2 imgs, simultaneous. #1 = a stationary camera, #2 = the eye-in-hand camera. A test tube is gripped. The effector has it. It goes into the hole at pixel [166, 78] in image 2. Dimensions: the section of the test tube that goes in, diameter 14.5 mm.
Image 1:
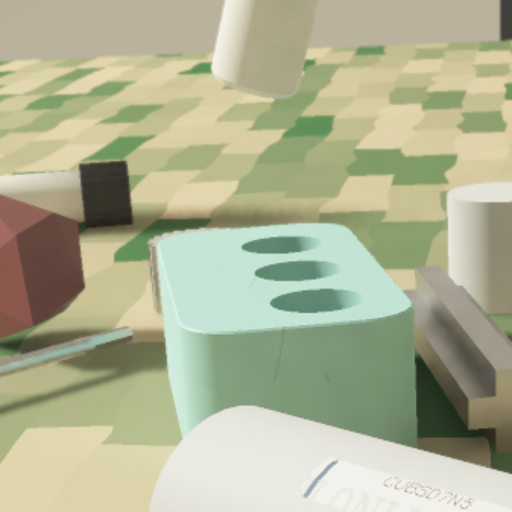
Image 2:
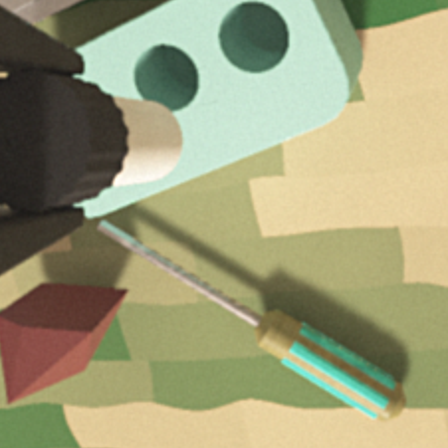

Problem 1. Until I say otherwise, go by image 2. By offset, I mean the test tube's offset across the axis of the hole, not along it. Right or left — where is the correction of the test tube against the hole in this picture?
Left
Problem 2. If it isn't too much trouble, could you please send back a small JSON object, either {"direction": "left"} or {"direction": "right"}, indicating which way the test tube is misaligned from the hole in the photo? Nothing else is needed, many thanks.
{"direction": "right"}
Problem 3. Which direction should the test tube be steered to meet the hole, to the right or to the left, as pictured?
It should be steered to the left.
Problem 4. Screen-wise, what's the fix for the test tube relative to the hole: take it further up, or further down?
Take it further up on the screen.
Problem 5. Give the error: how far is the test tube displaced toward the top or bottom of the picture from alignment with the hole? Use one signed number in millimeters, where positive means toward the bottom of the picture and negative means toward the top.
+3.1 mm
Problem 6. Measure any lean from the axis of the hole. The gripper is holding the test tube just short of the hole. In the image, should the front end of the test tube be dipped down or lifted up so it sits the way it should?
up
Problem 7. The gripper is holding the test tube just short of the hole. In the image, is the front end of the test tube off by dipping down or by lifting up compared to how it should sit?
down
